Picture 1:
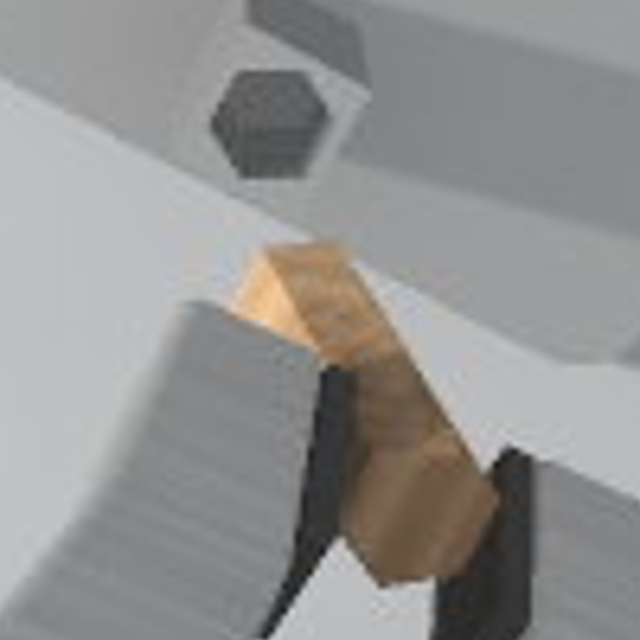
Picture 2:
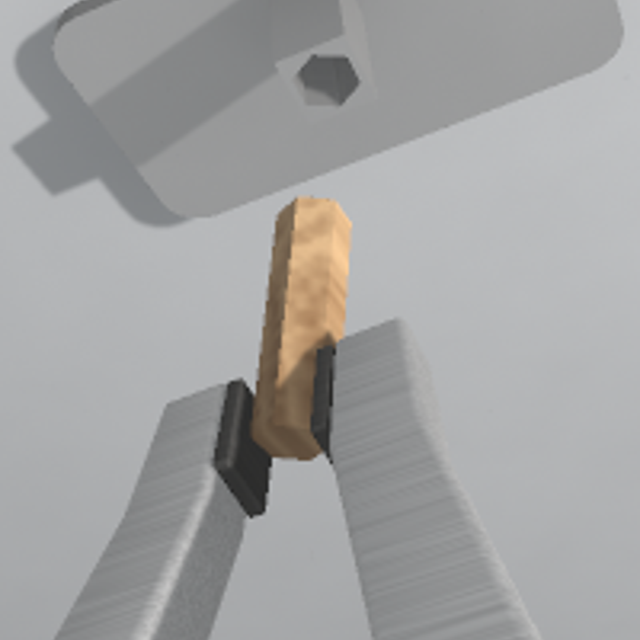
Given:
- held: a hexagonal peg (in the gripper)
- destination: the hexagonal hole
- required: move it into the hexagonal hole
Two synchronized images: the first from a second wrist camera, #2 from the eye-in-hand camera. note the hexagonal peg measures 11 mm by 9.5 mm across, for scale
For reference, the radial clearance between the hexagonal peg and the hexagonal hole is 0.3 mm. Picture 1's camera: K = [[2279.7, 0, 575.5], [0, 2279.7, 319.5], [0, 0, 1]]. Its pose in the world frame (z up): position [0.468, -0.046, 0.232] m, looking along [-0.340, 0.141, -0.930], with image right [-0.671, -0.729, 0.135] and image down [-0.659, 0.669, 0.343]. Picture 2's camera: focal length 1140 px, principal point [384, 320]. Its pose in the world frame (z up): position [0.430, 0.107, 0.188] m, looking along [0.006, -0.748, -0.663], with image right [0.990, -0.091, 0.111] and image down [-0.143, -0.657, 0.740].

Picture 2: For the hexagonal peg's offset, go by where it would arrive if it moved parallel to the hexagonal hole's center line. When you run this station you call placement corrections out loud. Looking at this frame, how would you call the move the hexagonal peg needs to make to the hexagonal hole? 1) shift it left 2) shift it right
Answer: 2
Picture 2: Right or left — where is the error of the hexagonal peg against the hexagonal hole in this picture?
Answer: Left
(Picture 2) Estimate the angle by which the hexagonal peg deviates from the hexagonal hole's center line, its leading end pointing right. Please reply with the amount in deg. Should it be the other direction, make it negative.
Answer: 8.7
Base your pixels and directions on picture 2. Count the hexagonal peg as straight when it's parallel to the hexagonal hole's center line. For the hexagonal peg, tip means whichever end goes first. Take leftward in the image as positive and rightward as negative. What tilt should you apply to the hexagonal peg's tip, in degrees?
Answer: 8.7°
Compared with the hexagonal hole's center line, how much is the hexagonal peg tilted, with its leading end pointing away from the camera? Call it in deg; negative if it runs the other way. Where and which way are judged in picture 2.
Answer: -6.1
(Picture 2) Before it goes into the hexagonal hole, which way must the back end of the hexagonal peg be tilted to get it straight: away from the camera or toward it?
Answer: The back end must be tilted 6.1° toward the camera.
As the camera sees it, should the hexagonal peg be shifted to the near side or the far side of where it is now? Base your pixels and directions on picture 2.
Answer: the far side
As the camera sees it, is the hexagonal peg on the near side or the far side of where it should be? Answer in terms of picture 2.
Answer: the near side
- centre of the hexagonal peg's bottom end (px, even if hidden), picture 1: [298, 298]
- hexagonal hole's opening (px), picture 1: [272, 124]
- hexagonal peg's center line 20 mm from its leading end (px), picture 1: [357, 403]
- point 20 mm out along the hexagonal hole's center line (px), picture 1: [274, 189]
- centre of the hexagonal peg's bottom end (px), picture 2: [314, 216]
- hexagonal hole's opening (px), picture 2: [326, 81]
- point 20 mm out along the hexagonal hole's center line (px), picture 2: [336, 158]
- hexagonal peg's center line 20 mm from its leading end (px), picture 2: [303, 328]
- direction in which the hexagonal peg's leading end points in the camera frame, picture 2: [0.04, -0.81, 0.58]
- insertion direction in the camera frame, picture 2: [-0.11, -0.74, 0.66]
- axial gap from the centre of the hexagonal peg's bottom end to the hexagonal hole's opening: 34.5 mm
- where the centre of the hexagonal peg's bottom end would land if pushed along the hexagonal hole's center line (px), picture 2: [299, 75]
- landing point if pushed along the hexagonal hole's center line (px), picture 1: [290, 171]
